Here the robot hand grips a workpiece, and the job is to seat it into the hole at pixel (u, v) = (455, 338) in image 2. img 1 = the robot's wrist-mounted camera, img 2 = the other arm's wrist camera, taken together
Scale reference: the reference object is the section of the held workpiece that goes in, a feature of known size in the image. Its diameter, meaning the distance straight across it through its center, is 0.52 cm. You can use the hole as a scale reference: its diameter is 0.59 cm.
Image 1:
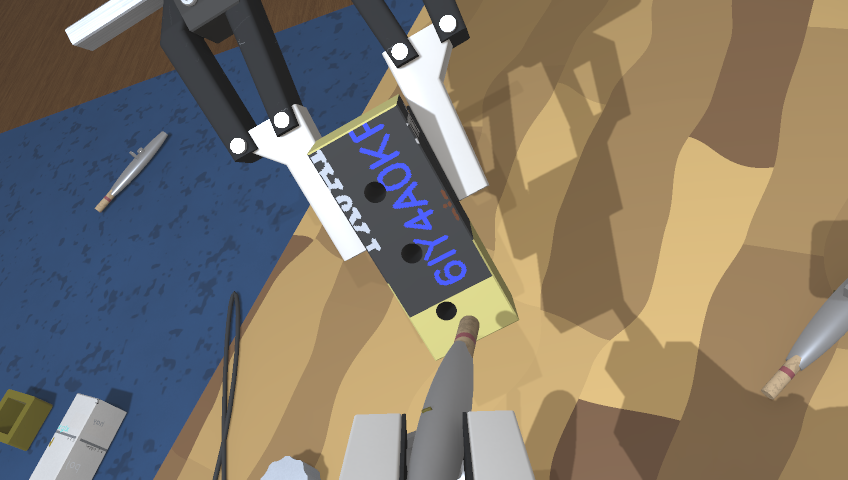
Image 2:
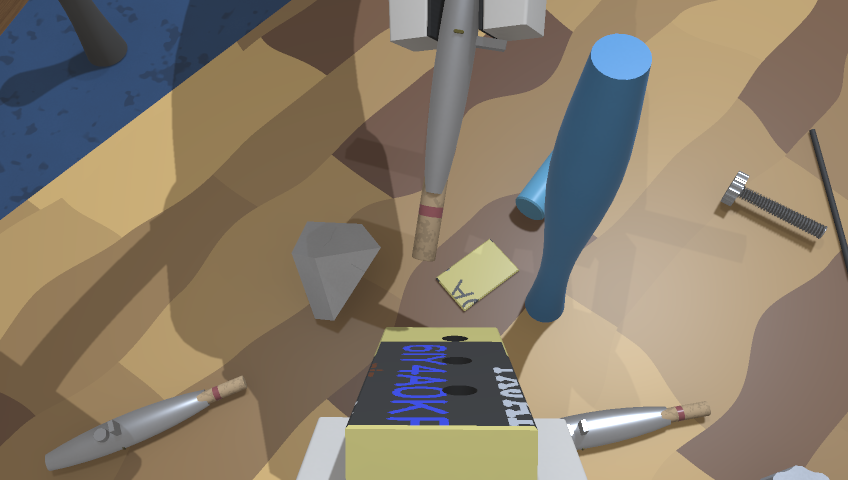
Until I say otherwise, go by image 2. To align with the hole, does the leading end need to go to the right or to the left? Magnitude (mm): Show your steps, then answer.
Leading end at (423, 258), hole at (455, 338)
Gap along the axis ≈ 18.0 mm
Pushed straight in, it lands at (423, 340)
Its miss has a component of 31.3 px to the left
Scale that way ≈ 4.52 px/mm
Offset = 31.3 / 4.52 = 6.9 mm
So: right, 6.9 mm
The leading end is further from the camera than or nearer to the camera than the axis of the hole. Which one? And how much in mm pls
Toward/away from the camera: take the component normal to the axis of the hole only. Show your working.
Image 2: leading end at (423, 258), hole at (455, 338)
Image 1: leading end at (469, 324), hole at (446, 311)
Let g be the gap along the axis, d the offset away from image 2's camera, and s the offset to the right in image 2
s ≈ -6.9 mm
In image 2 it looks 17.2 mm out along the axis: 0.98 g + 0.21 d = 17.2
In image 1 it looks 3.8 mm out along the axis: 0.43 g + 0.82 d + 0.38 s = 3.8
Solving: g = 17.9 mm, d = -1.5 mm
So: nearer, 1.5 mm
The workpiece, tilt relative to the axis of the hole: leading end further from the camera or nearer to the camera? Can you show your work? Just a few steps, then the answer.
If it were straight, the workpiece would be seen about 84° from end-on
It's seen about 80° from end-on
Its back end leans 84 - 80 = 4° nearer to the camera, so its leading end points further from the camera
So: further
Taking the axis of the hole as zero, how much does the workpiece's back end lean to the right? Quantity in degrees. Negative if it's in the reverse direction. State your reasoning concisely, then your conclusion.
Leading end at (423, 258)
50 mm back along its center line: (460, 23)
If it were straight, that would be at (422, 24)
The difference has a component of 37.4 px to the right
At about 4.77 px/mm, that's 37.4 / 4.77 = 7.8 mm
Its back end leans asin(7.8 / 50) = 9° that way, so its leading end points to the left
So: 9
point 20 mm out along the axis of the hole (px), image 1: (449, 344)
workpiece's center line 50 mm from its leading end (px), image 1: (440, 443)
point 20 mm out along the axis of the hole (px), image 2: (455, 248)
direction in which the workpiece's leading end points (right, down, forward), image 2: [-0.15, 0.98, 0.16]
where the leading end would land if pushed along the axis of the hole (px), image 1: (465, 295)
